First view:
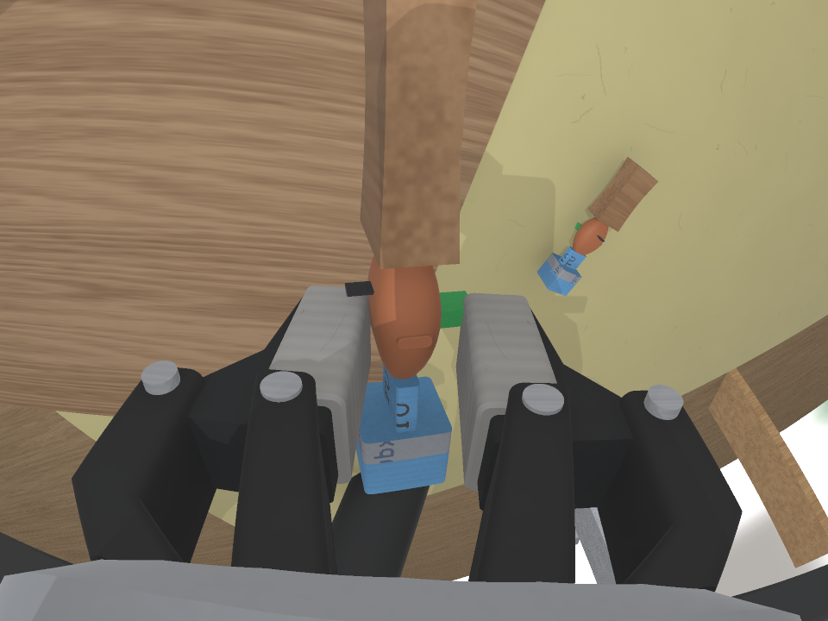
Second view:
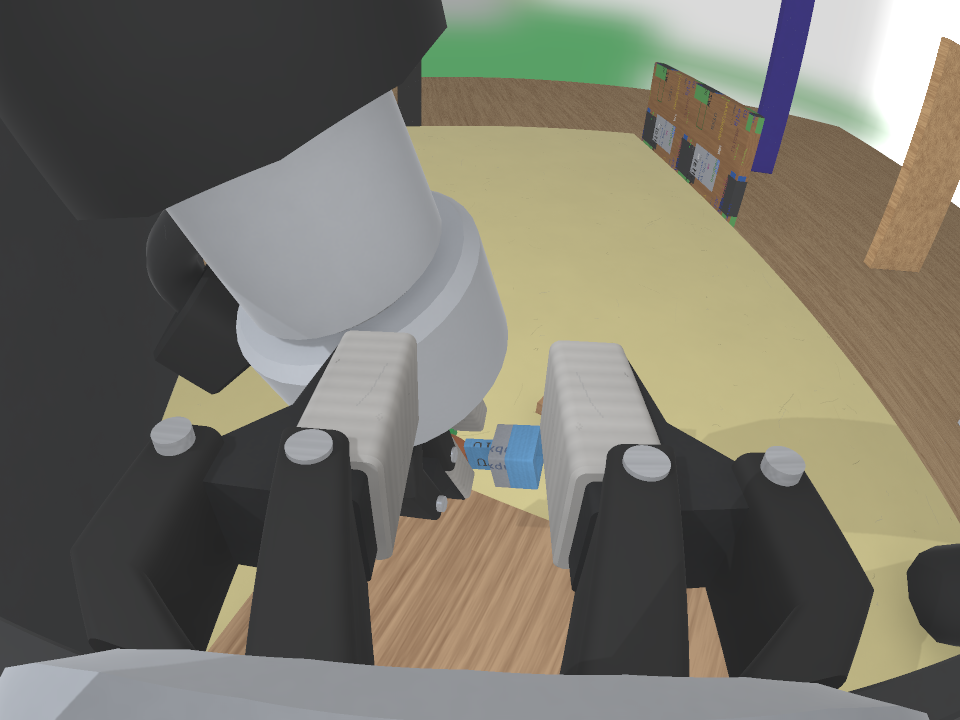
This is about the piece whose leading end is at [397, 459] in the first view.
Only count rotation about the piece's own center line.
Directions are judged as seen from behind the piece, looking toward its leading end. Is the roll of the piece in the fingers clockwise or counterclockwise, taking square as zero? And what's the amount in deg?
15° counterclockwise
